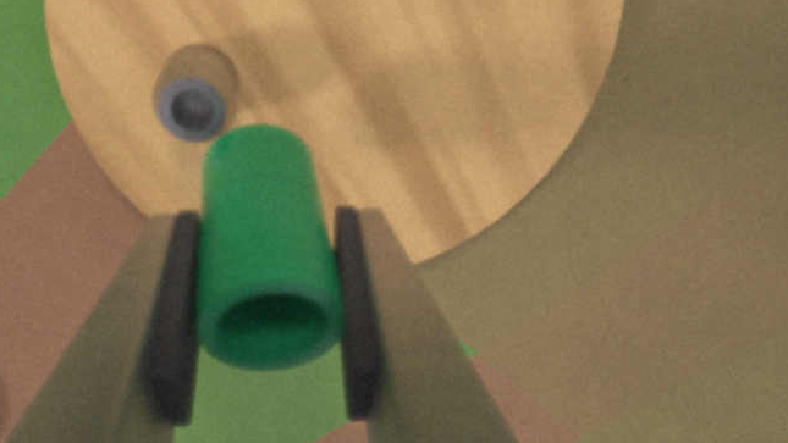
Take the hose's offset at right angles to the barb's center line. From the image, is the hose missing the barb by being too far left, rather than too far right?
No
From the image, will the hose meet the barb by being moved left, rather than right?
Yes
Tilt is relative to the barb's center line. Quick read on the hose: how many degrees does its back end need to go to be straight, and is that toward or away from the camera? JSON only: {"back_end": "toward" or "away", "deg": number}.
{"back_end": "toward", "deg": 11}
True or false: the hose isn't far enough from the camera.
False
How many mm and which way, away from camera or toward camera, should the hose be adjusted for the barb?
6 mm toward the camera.
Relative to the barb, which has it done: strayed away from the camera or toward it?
away
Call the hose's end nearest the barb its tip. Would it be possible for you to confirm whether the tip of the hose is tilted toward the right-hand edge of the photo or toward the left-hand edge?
It is tilted toward the left-hand edge.
